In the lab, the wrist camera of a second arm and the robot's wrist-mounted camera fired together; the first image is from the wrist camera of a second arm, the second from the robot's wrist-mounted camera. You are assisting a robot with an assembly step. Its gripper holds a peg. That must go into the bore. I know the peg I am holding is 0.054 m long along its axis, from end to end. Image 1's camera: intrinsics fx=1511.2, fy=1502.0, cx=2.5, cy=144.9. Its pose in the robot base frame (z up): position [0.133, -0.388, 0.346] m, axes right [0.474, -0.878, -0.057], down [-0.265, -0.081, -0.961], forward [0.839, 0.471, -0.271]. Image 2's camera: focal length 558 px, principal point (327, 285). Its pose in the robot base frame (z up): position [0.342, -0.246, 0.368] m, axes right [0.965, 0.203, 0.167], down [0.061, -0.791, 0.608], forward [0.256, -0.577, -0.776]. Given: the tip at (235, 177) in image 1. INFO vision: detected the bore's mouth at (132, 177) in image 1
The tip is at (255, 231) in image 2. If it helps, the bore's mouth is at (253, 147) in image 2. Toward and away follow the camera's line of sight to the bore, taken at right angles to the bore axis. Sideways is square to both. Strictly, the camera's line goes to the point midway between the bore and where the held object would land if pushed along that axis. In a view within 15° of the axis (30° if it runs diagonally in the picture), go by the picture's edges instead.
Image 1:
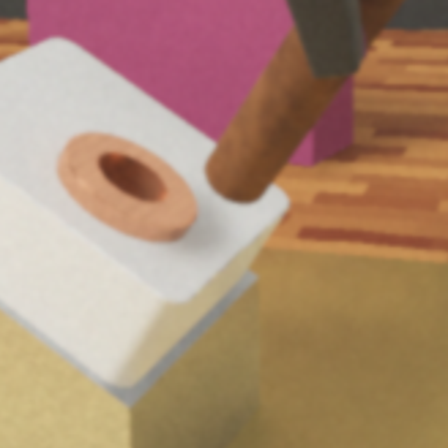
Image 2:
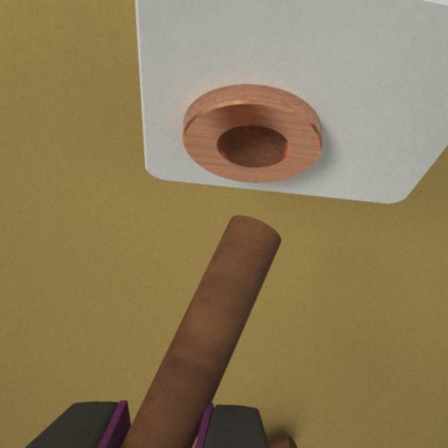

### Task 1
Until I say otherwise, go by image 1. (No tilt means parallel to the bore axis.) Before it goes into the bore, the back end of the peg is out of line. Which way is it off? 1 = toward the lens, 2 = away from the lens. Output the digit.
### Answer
1

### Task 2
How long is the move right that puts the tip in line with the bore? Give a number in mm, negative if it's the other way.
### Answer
-14

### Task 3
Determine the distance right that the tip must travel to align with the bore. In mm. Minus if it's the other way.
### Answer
-14
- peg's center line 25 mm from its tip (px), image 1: (299, 83)
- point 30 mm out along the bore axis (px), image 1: (219, 33)
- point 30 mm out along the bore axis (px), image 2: (251, 303)
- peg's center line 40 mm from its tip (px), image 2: (168, 422)
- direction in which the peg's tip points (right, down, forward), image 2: [0.33, -0.87, 0.36]
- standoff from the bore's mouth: 10 mm
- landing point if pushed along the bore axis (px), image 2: (256, 188)
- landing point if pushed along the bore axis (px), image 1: (206, 221)

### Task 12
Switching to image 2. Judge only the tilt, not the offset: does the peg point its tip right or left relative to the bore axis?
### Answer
right
